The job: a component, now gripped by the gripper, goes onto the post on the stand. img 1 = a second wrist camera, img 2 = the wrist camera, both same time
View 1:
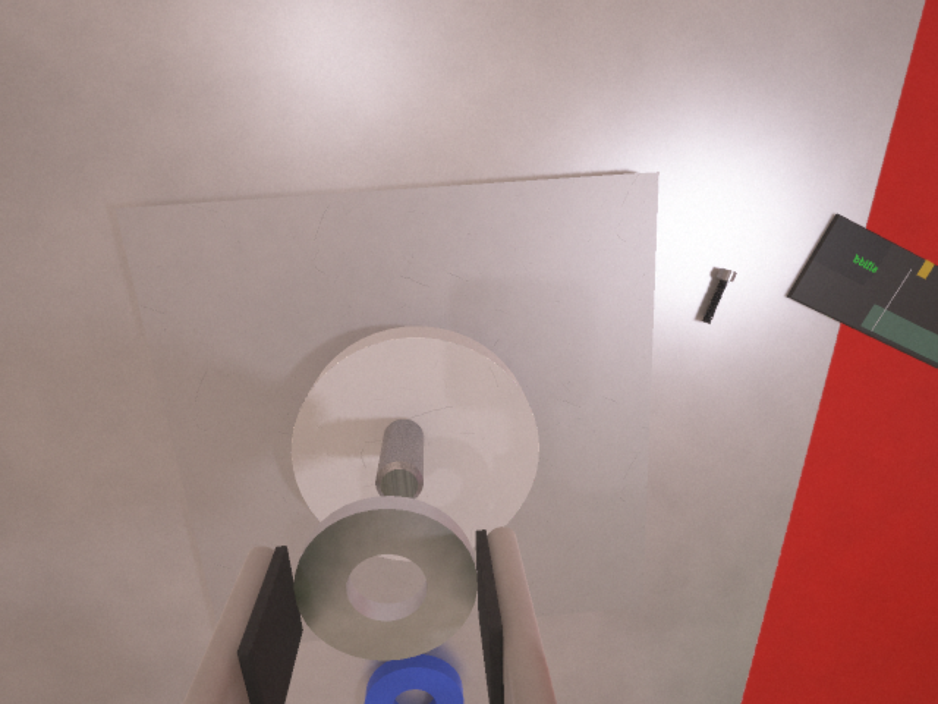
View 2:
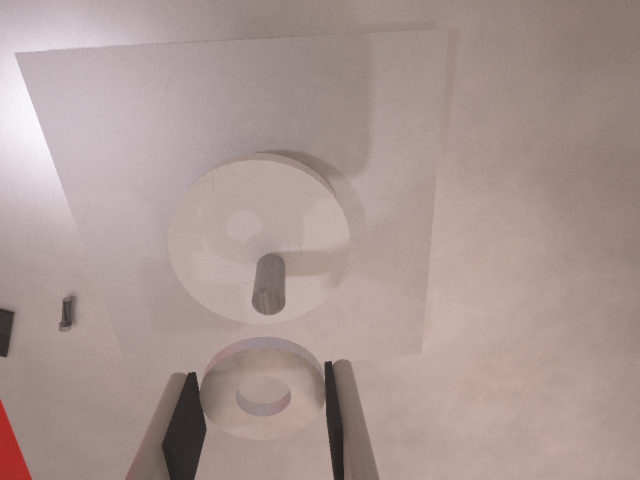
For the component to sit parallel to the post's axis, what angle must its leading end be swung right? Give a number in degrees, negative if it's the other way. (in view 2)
0
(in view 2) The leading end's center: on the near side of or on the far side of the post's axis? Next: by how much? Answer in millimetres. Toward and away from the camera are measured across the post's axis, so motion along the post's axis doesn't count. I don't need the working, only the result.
2.6 mm to the far side
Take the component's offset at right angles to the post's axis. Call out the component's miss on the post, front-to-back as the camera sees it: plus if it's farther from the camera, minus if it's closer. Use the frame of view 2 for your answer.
+2.6 mm
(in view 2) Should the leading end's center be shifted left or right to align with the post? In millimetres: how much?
0.5 mm left
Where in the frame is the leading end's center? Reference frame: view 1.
(388, 572)
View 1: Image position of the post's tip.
(399, 485)
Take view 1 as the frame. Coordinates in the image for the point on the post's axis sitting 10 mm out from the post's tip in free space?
(397, 505)
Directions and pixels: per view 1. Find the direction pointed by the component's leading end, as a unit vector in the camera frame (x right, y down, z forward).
[-0.07, -0.29, 0.96]
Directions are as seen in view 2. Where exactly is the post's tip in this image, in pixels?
(268, 303)
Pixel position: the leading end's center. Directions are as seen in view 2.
(264, 384)
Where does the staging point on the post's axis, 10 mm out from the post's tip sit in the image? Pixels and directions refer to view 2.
(267, 319)
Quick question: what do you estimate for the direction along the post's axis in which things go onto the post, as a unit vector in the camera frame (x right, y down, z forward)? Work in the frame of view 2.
[-0.08, -0.41, 0.91]
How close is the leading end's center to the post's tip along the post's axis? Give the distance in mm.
39.1 mm
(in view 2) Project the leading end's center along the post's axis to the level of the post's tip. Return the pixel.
(269, 309)
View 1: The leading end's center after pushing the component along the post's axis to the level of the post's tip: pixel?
(398, 477)
